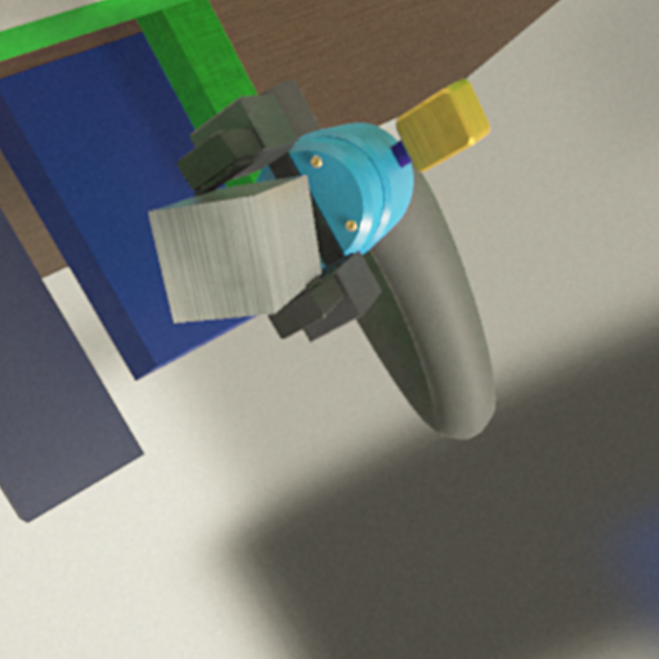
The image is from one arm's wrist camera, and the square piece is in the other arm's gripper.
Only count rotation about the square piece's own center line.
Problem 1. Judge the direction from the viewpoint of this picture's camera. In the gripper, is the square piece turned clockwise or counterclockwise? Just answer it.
Clockwise
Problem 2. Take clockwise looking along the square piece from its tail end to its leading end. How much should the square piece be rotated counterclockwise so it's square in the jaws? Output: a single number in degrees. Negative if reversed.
-22
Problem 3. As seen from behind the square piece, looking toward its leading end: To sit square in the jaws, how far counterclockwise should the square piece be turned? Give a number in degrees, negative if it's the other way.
-22
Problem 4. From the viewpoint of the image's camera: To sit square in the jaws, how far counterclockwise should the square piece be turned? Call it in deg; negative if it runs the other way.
22
